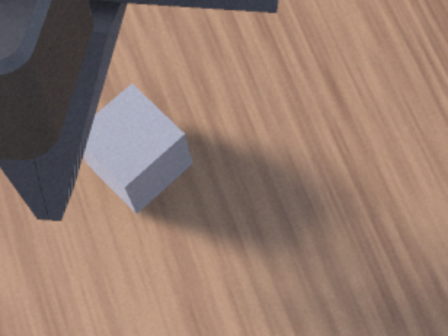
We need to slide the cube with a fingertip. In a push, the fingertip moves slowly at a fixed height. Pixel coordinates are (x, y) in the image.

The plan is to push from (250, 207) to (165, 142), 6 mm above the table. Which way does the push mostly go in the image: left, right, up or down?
left

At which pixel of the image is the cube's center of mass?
(134, 149)

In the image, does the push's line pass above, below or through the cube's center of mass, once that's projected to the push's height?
Above it

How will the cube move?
It slides, and turns counterclockwise by about 50° (seen from above).
